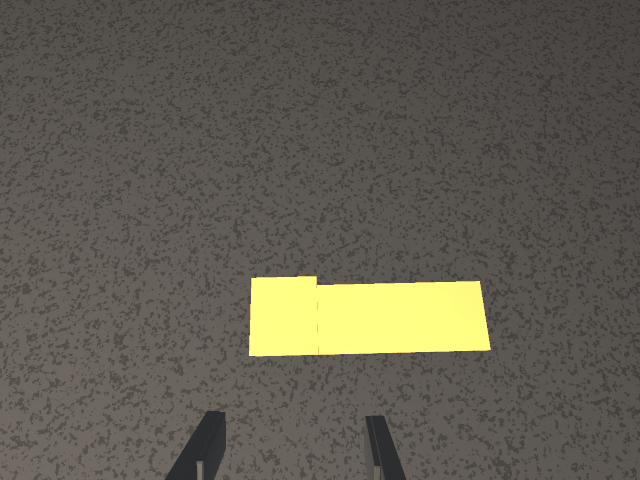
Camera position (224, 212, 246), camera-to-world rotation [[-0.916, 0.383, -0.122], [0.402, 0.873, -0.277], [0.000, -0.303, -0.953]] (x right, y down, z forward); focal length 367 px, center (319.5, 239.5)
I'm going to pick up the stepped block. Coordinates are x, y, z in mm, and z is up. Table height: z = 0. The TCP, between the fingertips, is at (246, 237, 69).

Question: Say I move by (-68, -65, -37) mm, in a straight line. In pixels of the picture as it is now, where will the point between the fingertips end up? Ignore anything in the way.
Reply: (361, 259)

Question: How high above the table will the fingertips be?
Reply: 32 mm

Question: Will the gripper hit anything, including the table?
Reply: Yes
